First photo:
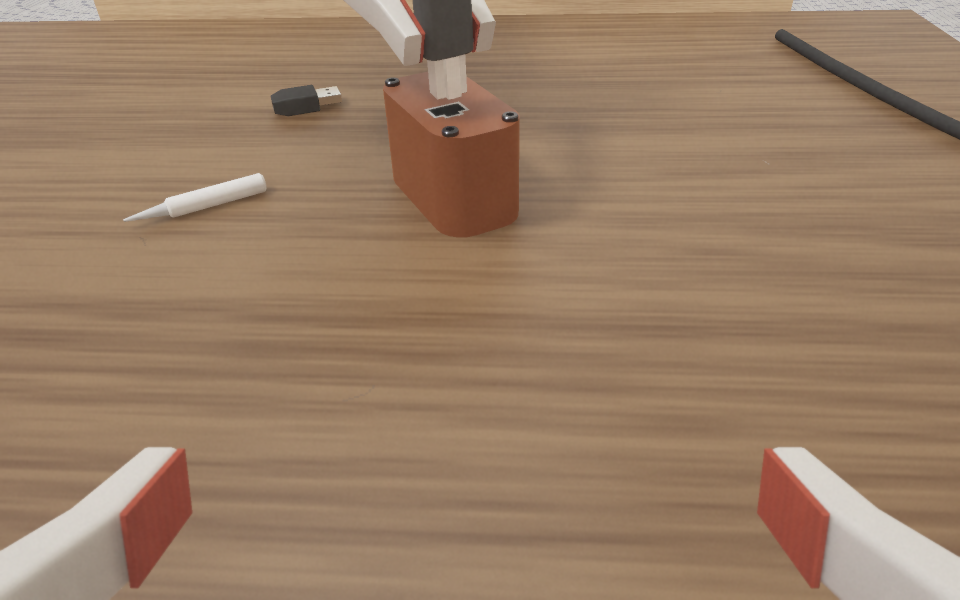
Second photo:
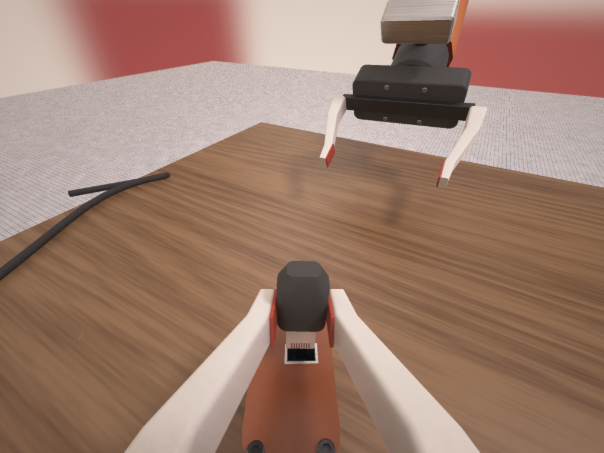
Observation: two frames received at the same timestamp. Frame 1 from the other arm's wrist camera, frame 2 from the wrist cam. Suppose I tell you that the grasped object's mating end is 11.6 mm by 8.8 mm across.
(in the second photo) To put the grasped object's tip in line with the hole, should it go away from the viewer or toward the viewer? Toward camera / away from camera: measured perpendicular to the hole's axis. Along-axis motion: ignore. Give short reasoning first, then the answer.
The second photo: tip at (300, 341), hole at (301, 353)
The first photo: tip at (448, 92), hole at (447, 109)
Let g be the gap along the axis, d the offset away from the second photo's camera, and s the offset to the right in the second photo
s ≈ -0.4 mm
In the second photo it looks 4.5 mm out along the axis: 0.49 g + 0.87 d = 4.5
In the first photo it looks 5.8 mm out along the axis: 0.92 g - 0.35 d - 0.15 s = 5.8
Solving: g = 6.8 mm, d = 1.4 mm
=> Toward
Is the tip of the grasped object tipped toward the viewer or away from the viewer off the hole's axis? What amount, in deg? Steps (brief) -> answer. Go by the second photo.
Tip at (300, 341)
30 mm back along its center line: (302, 291)
If it were straight, that would be at (299, 294)
The difference has a component of 2.9 px away from the viewer
At about 2.21 px/mm, that's 2.9 / 2.21 = 1.3 mm
Its top leans asin(1.3 / 30) = 2° that way, so its tip points toward the viewer
=> 2° toward
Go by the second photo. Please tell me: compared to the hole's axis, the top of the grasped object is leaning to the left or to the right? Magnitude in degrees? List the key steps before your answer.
Tip at (300, 341)
30 mm back along its center line: (302, 291)
If it were straight, that would be at (299, 294)
The difference has a component of 2.9 px to the right
At about 2.8 px/mm, that's 2.9 / 2.8 = 1.0 mm
Its top leans asin(1.0 / 30) = 2° that way, so its tip points to the left
=> 2° right
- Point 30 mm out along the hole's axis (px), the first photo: (442, 24)
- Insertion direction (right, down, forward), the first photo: [0.03, 0.79, 0.62]
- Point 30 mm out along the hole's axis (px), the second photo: (301, 309)
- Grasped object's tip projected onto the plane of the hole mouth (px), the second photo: (300, 350)
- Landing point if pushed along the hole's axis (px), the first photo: (449, 110)
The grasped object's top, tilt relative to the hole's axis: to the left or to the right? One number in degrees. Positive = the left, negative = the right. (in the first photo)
1
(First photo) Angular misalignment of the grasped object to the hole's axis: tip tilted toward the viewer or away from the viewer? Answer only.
Away
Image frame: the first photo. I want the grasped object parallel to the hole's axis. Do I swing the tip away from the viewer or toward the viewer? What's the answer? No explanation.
Toward
